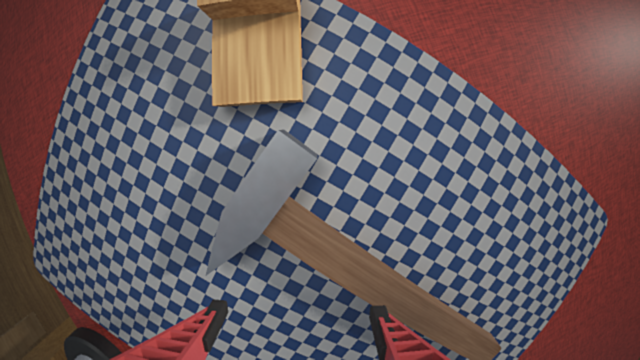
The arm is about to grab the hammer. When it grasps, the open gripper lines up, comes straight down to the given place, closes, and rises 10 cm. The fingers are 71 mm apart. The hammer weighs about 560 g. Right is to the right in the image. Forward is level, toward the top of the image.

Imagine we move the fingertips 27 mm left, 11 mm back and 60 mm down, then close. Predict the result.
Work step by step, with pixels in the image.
Open fingertips: (216, 270) and (316, 275)
Their height above the table: 13 mm
Way in: a finger hits the hammer at (207, 274).
Answer: A finger hits the hammer on the way in.

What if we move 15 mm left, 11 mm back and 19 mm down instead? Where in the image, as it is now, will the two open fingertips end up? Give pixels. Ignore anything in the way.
(215, 302) and (337, 308)
